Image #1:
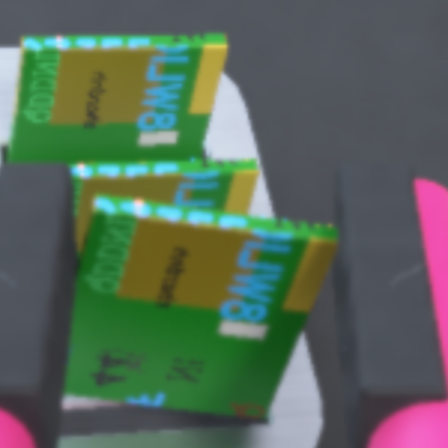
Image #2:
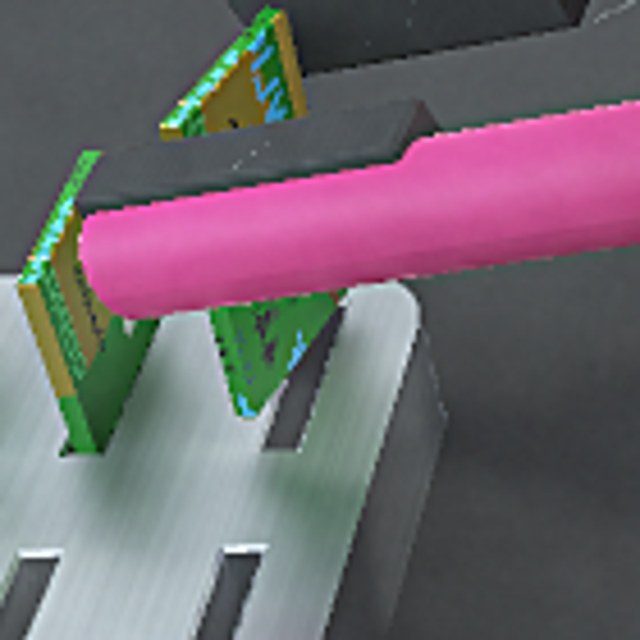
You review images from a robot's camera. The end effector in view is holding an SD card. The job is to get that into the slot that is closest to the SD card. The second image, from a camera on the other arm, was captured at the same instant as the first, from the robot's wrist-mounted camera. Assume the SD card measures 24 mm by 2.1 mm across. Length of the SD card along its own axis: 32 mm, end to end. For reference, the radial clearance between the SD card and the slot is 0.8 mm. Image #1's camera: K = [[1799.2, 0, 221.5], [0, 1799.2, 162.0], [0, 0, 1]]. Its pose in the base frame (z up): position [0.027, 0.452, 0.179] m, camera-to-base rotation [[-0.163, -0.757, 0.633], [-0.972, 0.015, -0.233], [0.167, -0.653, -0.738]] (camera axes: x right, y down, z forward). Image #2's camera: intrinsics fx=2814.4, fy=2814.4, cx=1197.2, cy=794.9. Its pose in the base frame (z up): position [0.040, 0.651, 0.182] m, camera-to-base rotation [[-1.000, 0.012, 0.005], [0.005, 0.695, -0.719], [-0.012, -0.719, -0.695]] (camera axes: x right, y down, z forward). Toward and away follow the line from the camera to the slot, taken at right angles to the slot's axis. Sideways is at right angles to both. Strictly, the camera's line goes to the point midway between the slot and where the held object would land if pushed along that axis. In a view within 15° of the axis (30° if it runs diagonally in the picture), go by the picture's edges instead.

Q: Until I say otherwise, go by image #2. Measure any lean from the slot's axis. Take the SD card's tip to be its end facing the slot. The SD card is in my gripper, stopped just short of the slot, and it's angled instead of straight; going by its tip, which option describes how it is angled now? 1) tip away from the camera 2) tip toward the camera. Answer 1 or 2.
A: 2
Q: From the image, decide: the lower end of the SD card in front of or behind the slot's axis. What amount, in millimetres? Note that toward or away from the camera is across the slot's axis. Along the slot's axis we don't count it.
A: behind, 0.2 mm
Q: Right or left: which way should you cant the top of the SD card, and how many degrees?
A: Left, 2 degrees
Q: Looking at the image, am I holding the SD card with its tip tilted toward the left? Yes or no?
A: Yes
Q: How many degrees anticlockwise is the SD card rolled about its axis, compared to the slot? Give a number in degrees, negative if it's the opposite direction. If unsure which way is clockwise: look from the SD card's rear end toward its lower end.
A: -11
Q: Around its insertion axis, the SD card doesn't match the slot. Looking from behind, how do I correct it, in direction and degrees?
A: Counter-clockwise by 11°
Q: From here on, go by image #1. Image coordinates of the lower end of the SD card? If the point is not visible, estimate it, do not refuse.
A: [158, 399]
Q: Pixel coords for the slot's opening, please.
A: [155, 414]
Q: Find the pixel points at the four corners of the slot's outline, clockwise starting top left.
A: [38, 408], [263, 394], [270, 421], [42, 436]
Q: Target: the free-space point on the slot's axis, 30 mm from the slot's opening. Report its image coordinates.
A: [198, 245]
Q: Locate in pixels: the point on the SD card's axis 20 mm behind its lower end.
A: [193, 291]
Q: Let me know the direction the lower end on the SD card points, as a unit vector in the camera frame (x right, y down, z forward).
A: [-0.21, 0.64, 0.74]
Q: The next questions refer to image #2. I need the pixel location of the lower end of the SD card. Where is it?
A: [294, 352]
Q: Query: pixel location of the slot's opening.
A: [304, 372]
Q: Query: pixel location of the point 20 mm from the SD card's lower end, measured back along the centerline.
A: [251, 178]
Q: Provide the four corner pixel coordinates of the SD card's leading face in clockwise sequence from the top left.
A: [330, 290], [349, 291], [256, 419], [236, 417]
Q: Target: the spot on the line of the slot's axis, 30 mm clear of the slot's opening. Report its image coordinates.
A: [230, 113]
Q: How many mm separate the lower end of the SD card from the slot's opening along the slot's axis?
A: 2.4 mm
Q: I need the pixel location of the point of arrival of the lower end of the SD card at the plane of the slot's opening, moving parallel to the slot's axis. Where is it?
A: [300, 372]
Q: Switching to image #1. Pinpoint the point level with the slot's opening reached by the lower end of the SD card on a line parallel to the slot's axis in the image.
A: [155, 411]
